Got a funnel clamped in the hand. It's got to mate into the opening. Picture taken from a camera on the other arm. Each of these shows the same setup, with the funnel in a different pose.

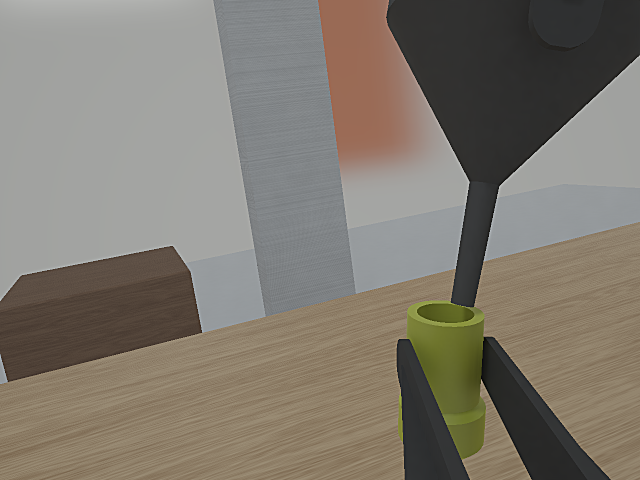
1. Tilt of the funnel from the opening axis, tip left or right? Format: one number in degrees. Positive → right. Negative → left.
-7

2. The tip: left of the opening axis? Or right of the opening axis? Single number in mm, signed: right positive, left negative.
3.7
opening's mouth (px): (445, 312)

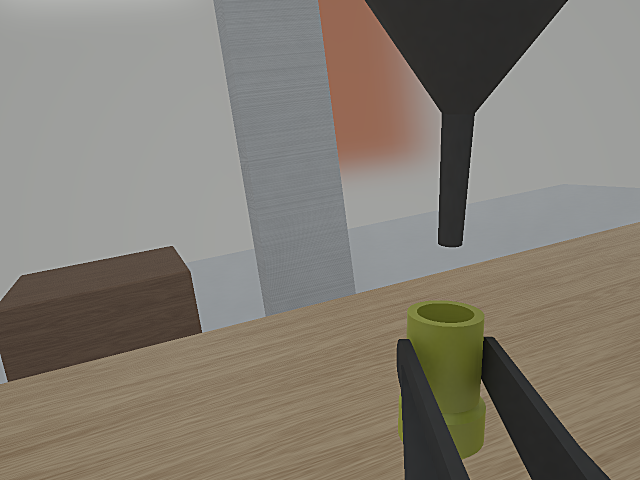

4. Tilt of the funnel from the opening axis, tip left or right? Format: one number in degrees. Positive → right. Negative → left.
-1

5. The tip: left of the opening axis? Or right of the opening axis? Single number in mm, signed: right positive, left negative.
0.4

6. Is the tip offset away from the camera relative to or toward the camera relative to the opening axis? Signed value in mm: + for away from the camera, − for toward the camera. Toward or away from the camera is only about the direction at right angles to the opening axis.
-2.4
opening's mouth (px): (445, 312)

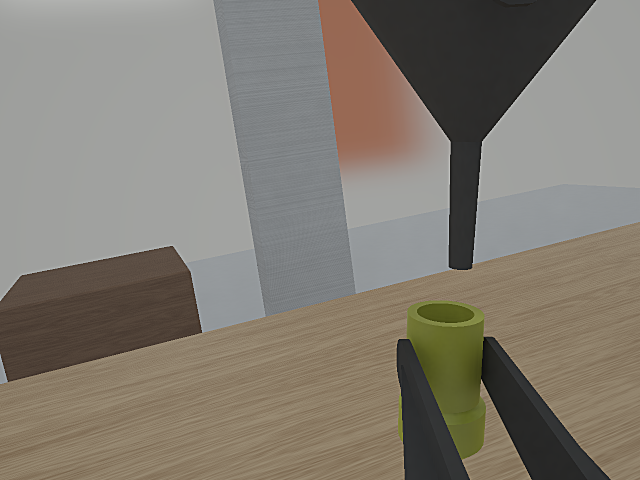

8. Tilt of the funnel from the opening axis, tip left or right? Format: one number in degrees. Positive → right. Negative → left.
0

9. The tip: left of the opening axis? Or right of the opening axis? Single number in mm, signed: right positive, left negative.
2.9
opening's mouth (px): (445, 312)

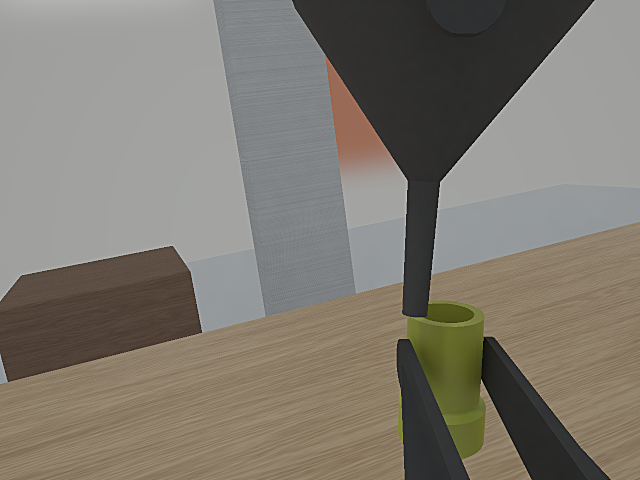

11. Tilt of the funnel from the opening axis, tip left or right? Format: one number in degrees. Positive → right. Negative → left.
-2

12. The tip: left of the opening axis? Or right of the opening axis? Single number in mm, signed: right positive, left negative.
-6.6

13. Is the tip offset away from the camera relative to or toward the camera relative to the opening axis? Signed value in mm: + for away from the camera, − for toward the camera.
-11.5
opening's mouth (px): (445, 312)

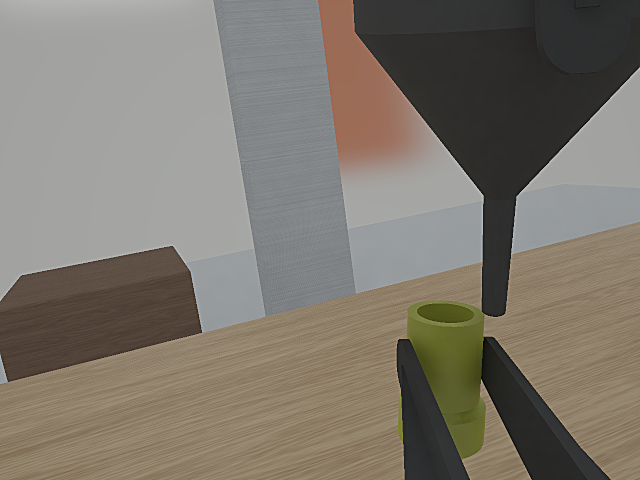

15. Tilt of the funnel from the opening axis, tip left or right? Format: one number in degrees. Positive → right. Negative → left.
1

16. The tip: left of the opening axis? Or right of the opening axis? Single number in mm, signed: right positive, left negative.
10.6
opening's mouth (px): (445, 312)

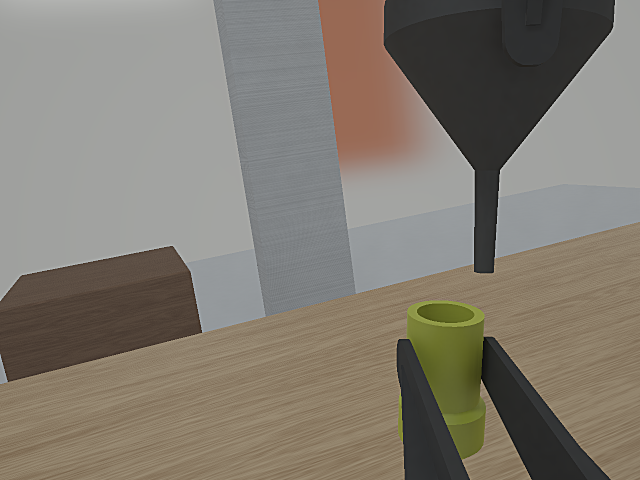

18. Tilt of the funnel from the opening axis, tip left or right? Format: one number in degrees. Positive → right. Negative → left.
1

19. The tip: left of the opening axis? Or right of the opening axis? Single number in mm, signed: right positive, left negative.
8.9

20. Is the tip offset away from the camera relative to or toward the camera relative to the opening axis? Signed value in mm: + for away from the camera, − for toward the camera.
29.5
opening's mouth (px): (445, 312)

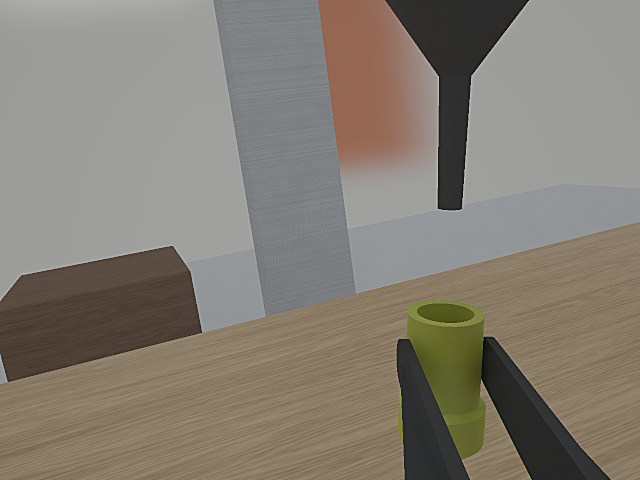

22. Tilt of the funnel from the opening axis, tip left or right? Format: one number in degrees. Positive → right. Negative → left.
0

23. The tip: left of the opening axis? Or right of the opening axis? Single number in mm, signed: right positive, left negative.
0.0

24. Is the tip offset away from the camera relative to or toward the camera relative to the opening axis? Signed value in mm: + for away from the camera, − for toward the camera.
0.0
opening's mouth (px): (445, 312)

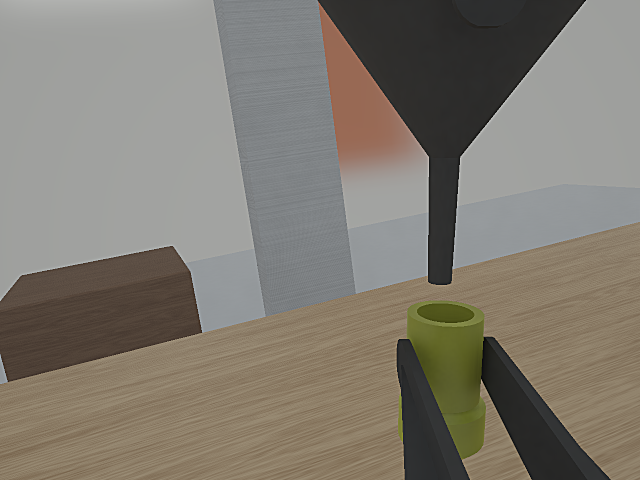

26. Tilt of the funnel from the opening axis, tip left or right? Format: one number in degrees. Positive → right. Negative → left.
0

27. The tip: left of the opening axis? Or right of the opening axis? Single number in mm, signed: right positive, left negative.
-1.5

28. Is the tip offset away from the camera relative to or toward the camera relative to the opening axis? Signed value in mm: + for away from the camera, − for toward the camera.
-1.2
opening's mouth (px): (445, 312)
